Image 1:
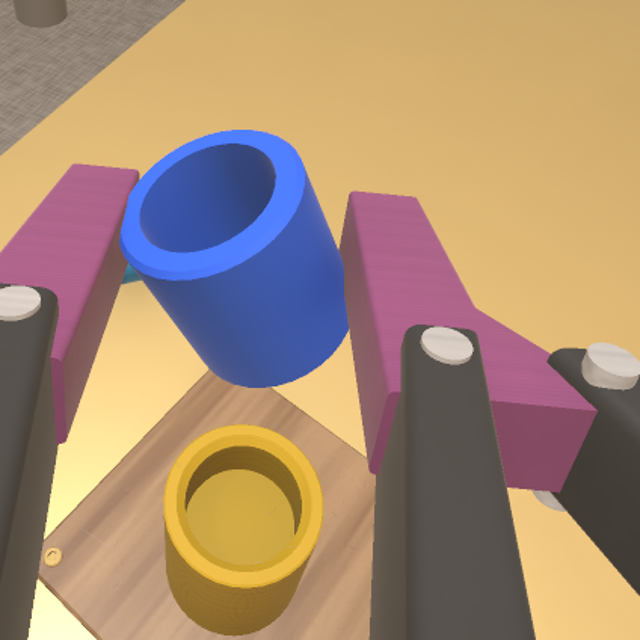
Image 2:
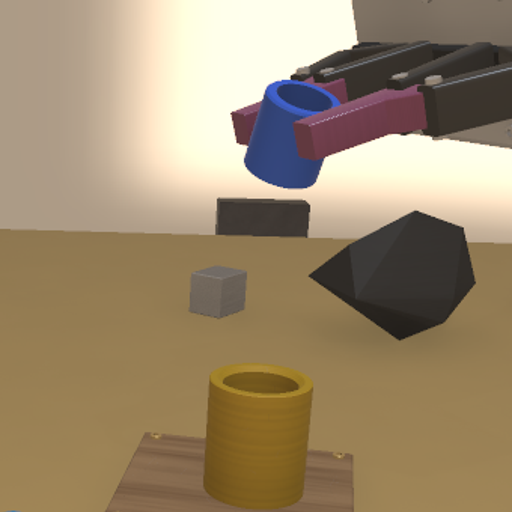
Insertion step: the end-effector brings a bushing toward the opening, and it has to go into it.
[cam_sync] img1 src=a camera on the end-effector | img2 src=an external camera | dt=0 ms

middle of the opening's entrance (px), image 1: (244, 498)
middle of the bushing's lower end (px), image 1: (272, 311)
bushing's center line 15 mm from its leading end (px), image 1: (235, 246)
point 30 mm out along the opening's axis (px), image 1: (255, 437)
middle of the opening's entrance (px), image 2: (261, 378)
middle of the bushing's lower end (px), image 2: (280, 168)
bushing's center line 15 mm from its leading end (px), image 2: (294, 126)
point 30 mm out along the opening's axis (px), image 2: (267, 294)
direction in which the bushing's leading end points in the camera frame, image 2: [-0.18, 0.75, 0.64]
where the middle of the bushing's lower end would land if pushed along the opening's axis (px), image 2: (264, 379)
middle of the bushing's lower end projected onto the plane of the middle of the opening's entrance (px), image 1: (239, 501)
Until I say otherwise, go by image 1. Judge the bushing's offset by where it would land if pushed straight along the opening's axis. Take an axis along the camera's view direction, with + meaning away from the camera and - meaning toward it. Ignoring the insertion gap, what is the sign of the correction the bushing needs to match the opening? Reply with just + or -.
+
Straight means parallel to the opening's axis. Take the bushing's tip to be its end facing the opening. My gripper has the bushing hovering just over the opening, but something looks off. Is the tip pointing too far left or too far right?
Too far right.
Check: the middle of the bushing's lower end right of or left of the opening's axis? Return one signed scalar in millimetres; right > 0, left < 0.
-0.9
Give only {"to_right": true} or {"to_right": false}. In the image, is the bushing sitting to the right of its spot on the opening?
{"to_right": false}
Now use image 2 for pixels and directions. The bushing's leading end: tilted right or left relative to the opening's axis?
left
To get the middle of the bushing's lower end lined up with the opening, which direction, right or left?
left
